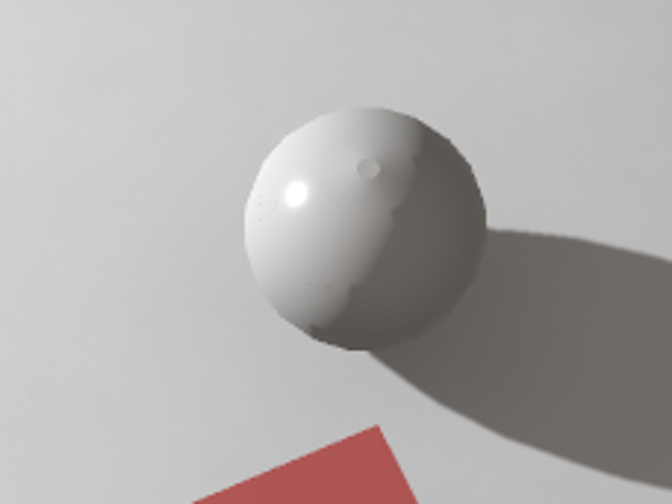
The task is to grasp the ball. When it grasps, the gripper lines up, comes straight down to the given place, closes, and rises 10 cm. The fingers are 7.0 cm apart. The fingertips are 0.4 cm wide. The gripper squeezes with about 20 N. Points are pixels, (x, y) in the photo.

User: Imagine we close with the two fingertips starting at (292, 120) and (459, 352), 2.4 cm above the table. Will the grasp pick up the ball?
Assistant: Yes
